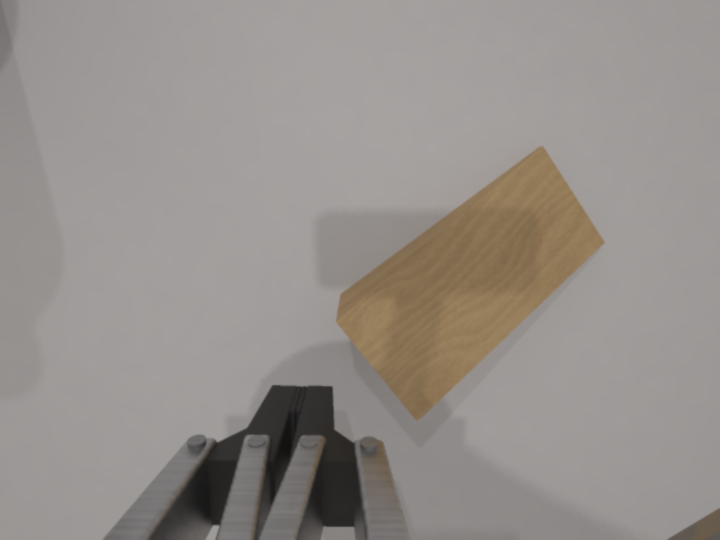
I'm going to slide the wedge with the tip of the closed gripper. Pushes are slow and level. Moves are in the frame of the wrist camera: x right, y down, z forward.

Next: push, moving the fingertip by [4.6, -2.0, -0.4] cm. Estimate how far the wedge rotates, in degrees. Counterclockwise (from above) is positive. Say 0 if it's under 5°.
17
